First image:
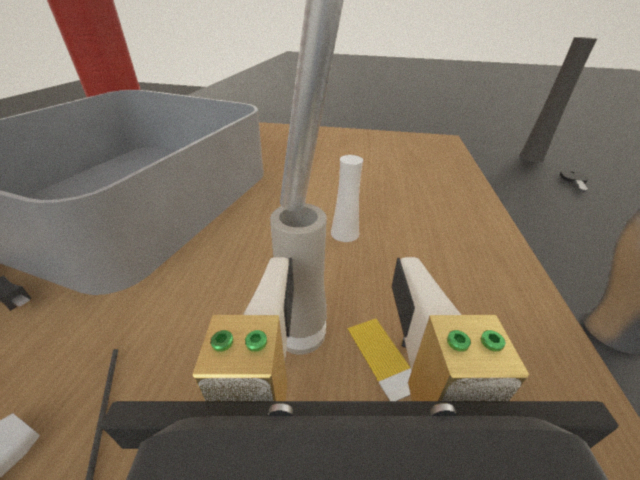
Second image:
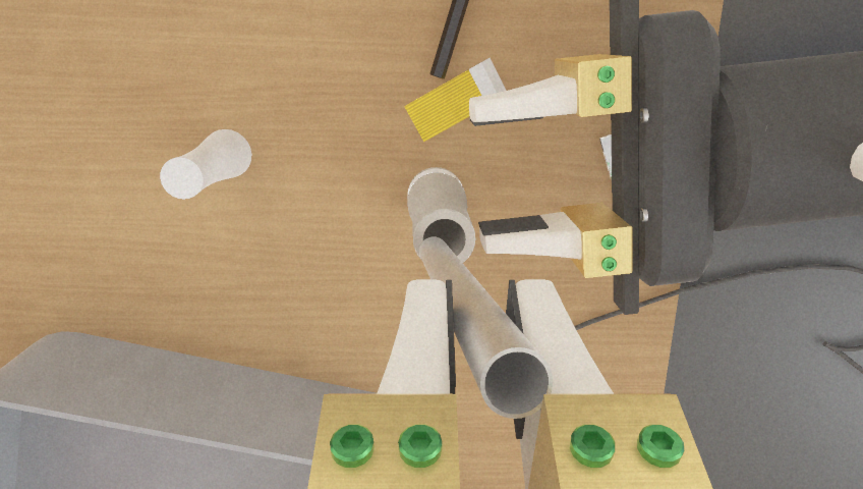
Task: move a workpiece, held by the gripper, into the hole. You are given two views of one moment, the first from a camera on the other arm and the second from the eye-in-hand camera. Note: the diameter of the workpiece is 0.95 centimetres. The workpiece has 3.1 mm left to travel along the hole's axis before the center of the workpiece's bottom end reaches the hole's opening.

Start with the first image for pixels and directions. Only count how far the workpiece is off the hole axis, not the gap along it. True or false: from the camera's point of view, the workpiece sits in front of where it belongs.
False
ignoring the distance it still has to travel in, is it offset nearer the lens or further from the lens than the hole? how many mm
further from the lens, 4.3 mm
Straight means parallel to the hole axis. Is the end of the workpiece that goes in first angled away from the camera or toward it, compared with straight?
away
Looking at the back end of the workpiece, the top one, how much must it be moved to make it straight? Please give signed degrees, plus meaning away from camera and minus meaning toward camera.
+4°
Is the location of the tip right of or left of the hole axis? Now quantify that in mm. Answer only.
left, 2.2 mm
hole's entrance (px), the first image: (298, 216)
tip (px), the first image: (292, 203)
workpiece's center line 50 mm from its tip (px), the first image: (315, 57)
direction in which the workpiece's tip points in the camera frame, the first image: [-0.19, 0.74, 0.64]
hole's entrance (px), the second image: (444, 239)
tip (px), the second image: (433, 250)
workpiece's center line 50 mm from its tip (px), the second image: (449, 276)
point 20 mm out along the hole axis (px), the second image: (447, 257)
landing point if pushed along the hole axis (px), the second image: (433, 248)
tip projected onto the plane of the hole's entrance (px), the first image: (292, 210)
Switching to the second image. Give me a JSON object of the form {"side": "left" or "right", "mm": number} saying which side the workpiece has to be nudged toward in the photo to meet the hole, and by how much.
{"side": "right", "mm": 4.2}
